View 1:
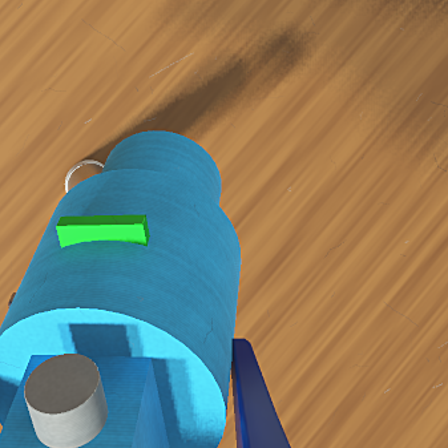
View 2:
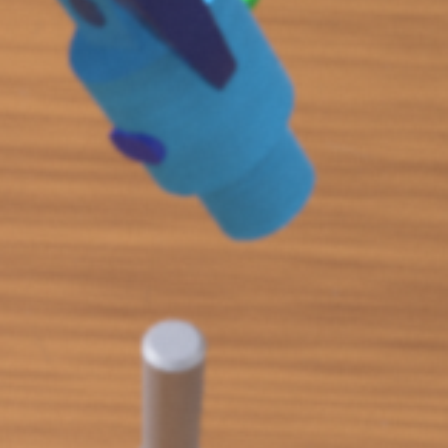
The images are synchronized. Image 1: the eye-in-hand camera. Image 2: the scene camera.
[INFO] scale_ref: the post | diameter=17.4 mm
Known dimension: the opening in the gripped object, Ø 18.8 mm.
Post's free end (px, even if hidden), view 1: (139, 266)
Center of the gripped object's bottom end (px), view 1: (162, 181)
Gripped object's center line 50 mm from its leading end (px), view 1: (116, 350)
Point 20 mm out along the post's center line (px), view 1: (155, 292)
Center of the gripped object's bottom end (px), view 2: (266, 198)
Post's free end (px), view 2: (174, 340)
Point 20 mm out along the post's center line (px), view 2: (176, 288)
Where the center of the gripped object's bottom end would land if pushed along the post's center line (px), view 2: (256, 284)
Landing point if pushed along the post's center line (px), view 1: (136, 156)
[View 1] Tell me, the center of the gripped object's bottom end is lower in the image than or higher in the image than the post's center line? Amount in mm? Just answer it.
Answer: Higher, 29.9 mm
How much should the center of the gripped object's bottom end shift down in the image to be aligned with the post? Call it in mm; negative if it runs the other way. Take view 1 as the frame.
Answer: 29.9
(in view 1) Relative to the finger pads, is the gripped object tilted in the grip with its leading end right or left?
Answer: Right
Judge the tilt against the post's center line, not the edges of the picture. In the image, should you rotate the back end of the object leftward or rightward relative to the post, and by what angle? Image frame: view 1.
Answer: Rightward, 21°
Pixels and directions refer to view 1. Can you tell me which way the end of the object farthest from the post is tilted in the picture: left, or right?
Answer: Left
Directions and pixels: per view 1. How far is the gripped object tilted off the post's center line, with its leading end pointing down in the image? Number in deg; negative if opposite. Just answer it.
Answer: -22
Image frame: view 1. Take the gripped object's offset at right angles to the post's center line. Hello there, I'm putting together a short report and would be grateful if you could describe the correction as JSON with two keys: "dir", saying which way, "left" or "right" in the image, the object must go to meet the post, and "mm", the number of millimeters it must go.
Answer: {"dir": "right", "mm": 1.0}
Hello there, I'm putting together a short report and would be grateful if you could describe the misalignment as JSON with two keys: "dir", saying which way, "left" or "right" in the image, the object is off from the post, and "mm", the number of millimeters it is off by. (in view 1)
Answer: {"dir": "left", "mm": 1.0}
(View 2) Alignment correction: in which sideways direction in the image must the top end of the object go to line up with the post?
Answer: Right
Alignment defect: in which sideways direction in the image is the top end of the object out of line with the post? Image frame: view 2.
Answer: Left
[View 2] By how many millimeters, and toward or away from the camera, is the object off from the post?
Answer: 21.2 mm away from the camera.
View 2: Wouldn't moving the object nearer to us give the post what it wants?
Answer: Yes
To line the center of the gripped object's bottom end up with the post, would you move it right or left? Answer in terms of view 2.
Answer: Left
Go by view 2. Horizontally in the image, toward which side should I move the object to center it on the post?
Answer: The left.
